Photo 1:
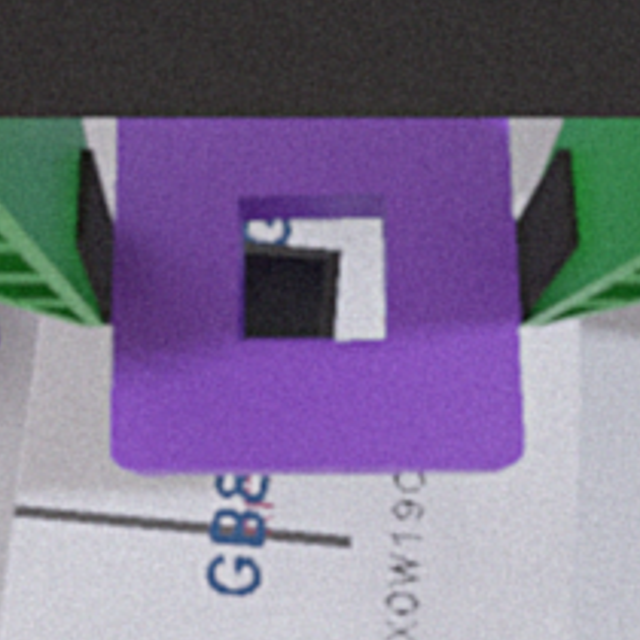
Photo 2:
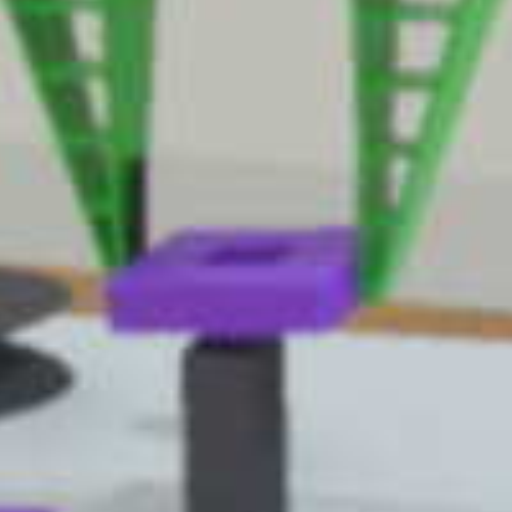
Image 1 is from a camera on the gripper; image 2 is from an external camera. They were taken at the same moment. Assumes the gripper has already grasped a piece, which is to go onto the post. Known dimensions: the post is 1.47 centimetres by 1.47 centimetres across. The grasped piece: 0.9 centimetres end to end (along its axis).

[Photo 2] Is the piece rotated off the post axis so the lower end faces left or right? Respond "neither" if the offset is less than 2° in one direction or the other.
right
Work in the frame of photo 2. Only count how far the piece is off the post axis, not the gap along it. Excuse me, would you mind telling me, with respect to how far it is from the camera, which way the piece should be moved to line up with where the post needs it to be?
Farther from the camera
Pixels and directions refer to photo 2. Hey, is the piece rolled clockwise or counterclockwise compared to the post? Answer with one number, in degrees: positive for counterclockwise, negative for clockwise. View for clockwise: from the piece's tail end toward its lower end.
+5
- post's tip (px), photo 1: [275, 299]
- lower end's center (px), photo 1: [313, 287]
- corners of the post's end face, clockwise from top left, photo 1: [233, 250], [325, 258], [318, 348], [224, 340]
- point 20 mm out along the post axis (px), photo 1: [279, 244]
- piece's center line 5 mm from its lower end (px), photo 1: [312, 276]
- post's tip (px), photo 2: [232, 333]
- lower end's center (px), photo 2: [252, 304]
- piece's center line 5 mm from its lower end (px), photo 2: [250, 277]
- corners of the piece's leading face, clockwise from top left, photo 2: [106, 336], [181, 276], [394, 273], [330, 334]
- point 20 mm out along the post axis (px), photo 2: [229, 224]
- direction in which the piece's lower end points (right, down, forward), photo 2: [0.10, 0.98, 0.19]
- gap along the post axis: 5.6 mm
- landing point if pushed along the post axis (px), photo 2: [253, 335]
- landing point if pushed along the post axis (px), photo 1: [310, 300]
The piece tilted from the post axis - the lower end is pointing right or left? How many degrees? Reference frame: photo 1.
3° right
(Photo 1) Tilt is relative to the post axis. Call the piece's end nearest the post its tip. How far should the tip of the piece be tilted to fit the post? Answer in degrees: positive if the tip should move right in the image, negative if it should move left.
-3°
